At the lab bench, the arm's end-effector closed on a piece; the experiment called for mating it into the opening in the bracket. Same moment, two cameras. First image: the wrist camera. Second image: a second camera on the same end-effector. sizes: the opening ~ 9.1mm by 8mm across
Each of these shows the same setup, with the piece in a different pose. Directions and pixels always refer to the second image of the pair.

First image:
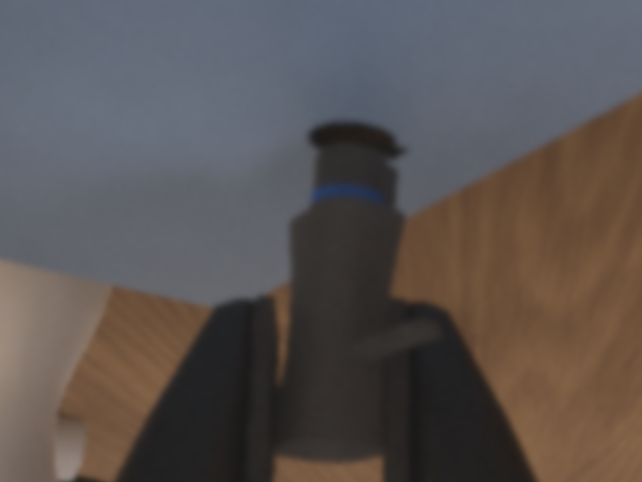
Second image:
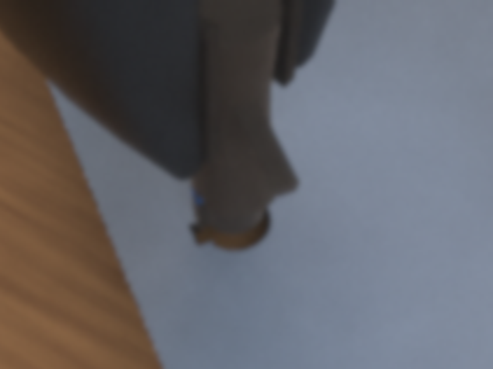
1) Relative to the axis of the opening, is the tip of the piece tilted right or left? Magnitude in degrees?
0°

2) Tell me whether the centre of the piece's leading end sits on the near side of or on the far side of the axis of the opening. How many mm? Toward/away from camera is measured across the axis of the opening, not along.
0.0 mm

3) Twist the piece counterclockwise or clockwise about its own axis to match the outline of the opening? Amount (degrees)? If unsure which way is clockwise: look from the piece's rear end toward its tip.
0°

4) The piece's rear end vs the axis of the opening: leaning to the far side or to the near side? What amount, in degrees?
0°

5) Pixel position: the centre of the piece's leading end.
(233, 211)

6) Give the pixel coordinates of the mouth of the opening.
(235, 221)

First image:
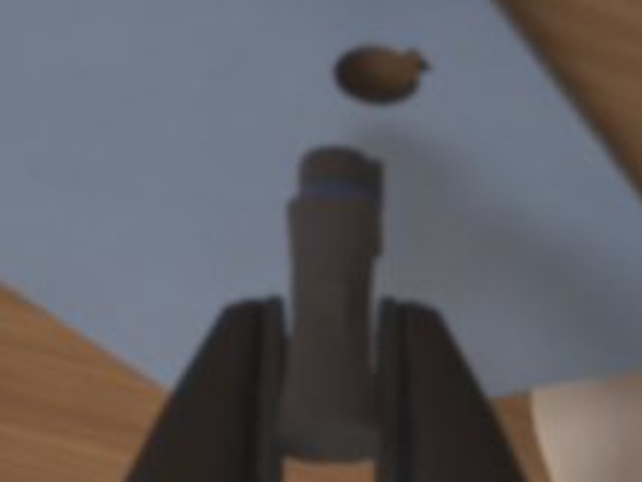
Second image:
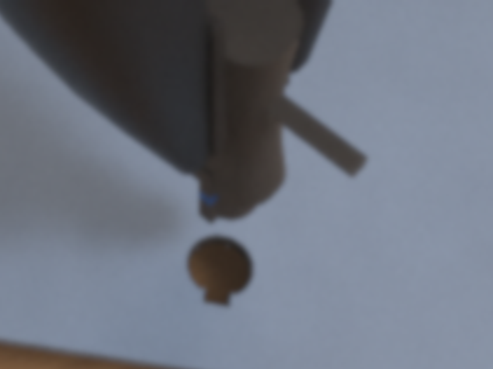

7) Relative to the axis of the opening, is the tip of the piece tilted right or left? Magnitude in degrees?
Right, 9°

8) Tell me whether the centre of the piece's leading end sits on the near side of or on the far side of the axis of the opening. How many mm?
Far side, 4.0 mm

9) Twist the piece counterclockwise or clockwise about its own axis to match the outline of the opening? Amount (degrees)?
Counterclockwise, 36°

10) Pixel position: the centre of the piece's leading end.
(230, 195)

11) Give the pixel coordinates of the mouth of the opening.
(220, 265)
